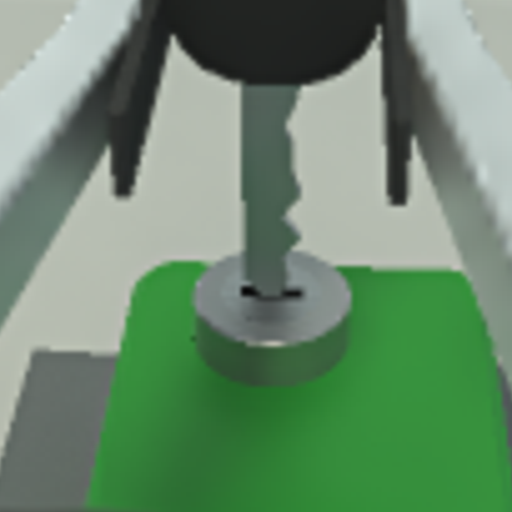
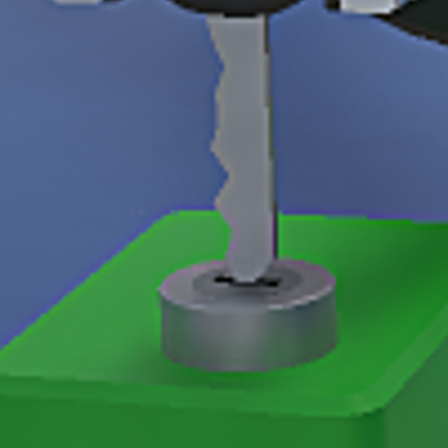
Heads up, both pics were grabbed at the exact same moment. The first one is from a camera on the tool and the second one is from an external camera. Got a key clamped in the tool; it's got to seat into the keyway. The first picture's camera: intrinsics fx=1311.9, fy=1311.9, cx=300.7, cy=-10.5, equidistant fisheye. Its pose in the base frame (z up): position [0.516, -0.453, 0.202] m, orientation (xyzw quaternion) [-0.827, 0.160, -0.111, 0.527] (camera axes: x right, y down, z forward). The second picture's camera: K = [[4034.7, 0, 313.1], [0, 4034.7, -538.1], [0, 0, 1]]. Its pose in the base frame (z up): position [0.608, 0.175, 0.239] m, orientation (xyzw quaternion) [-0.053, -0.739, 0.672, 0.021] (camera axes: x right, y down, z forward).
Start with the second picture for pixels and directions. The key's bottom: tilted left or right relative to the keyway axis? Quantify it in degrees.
0.0°
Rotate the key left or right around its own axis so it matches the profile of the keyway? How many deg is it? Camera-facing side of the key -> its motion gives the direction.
Can't tell exactly from this view: somewhere between 6.0° left and 26.0° right. I'd look again from closer, or from another side.
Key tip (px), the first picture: (272, 292)
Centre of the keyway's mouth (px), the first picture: (271, 292)
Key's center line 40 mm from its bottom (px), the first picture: (273, 37)
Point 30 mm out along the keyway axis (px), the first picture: (272, 107)
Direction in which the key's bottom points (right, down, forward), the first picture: [-0.01, 0.91, 0.42]
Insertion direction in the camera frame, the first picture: [-0.01, 0.91, 0.42]
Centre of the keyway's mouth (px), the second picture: (247, 281)
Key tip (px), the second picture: (247, 280)
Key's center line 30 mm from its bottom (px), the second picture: (237, 45)
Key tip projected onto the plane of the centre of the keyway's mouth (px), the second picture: (247, 281)
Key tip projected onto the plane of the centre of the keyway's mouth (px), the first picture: (272, 293)
